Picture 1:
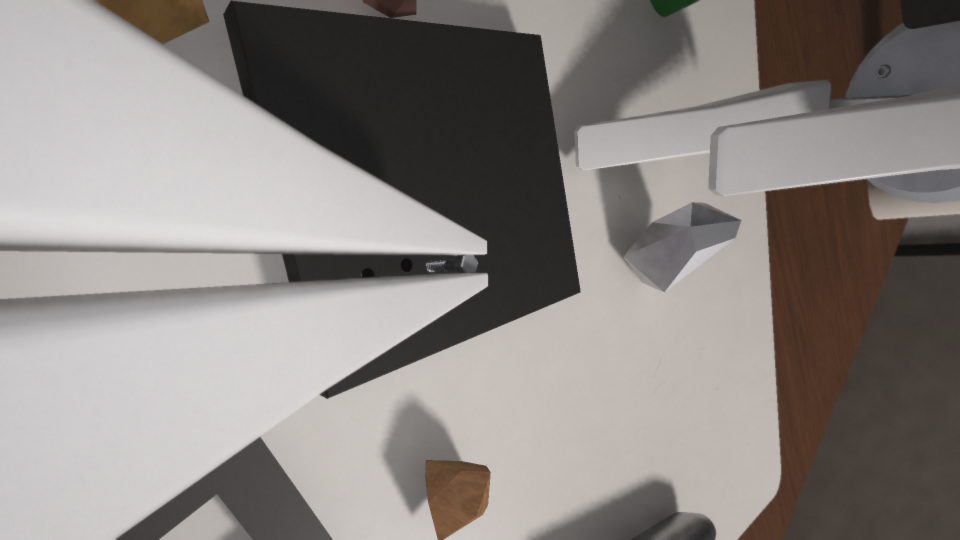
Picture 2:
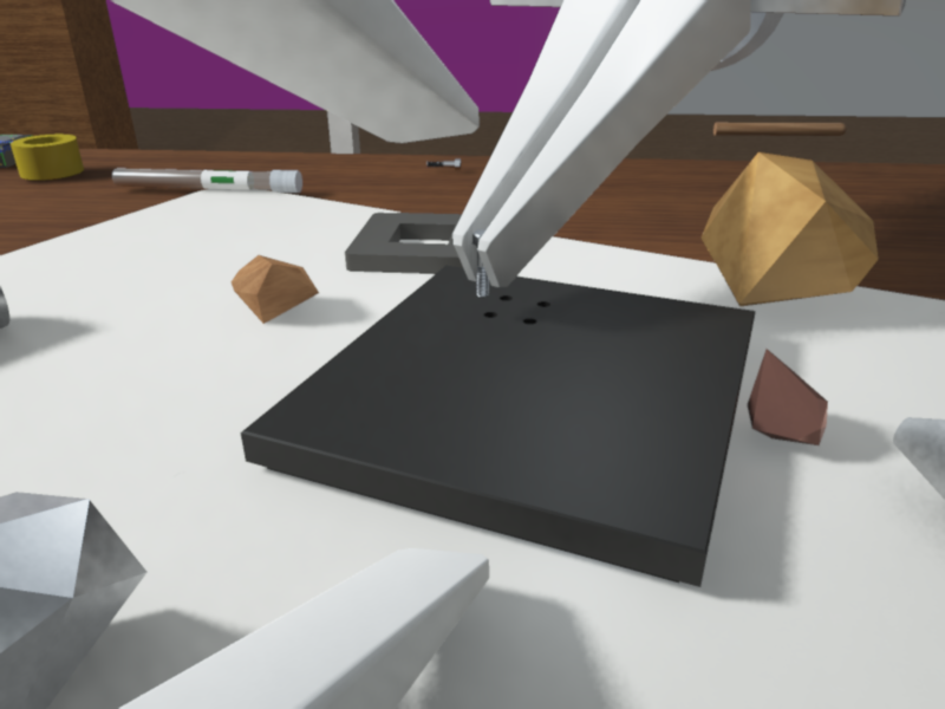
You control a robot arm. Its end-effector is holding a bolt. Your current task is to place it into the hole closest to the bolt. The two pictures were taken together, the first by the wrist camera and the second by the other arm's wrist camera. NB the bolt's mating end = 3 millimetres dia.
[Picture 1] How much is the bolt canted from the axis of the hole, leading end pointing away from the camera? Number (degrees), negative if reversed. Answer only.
-1
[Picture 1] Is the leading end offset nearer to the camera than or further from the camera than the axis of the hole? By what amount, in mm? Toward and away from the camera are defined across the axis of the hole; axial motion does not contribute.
3.0 mm further
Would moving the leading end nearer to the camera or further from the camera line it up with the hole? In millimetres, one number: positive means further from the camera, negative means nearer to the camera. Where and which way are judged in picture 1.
-3.0
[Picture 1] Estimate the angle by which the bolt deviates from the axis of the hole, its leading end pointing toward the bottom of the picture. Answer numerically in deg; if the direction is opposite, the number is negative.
1
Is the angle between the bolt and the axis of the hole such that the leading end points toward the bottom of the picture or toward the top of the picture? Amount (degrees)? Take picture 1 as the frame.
1° down
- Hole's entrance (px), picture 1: (406, 265)
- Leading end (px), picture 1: (430, 266)
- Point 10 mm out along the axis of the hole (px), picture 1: (427, 264)
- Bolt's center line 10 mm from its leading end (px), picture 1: (453, 265)
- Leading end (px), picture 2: (482, 294)
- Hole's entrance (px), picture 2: (490, 314)
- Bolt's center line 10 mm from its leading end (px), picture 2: (482, 258)
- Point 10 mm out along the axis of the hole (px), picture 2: (490, 279)
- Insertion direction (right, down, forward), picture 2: [0.01, 0.88, 0.47]
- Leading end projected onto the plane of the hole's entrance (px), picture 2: (482, 318)
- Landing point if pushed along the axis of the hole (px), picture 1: (416, 266)
